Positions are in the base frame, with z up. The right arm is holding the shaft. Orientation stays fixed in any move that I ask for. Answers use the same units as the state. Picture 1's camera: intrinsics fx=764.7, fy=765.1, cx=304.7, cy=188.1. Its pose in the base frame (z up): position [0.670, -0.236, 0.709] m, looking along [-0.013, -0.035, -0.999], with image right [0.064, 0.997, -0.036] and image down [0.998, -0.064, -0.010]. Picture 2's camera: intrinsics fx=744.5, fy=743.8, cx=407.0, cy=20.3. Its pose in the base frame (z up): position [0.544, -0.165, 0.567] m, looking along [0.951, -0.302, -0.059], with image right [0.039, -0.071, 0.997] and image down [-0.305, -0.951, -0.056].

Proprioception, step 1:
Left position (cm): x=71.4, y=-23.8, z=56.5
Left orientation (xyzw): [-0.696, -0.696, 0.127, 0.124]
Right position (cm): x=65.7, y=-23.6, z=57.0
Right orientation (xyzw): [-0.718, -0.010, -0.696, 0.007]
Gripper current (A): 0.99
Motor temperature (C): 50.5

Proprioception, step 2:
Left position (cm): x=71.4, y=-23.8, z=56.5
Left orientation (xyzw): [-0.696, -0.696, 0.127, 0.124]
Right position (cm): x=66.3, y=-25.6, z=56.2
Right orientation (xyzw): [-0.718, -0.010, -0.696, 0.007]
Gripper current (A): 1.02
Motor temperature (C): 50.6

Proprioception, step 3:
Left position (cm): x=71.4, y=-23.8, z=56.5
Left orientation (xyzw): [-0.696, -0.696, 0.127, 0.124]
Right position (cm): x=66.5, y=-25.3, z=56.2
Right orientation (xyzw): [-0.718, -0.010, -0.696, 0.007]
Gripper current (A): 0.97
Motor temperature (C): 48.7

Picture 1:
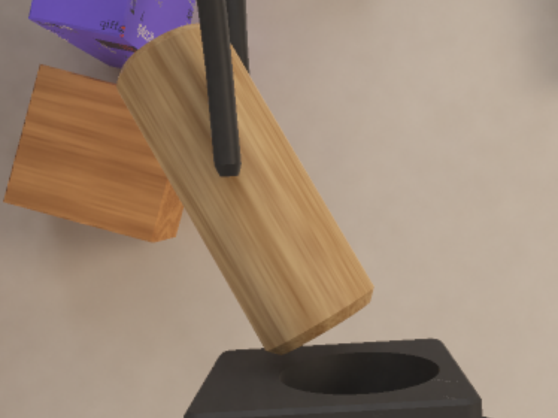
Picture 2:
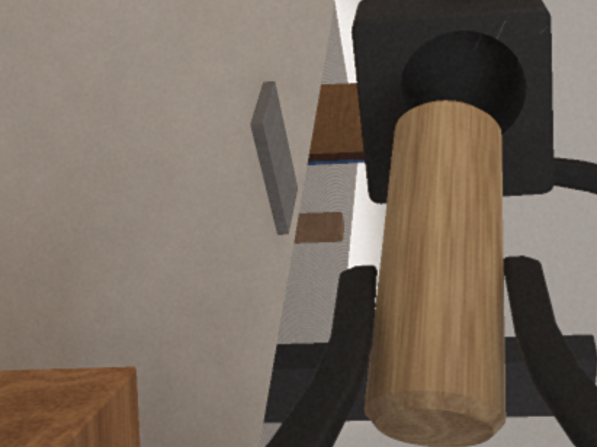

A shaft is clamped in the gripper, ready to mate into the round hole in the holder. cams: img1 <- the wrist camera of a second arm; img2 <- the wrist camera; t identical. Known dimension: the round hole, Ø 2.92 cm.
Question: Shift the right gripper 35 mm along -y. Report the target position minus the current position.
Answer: x=0.0, y=-3.5, z=0.0

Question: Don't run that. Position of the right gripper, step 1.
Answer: x=65.7, y=-23.6, z=57.0

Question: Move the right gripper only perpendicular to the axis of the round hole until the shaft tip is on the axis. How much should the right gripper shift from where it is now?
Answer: x=0.0, y=0.6, z=0.4
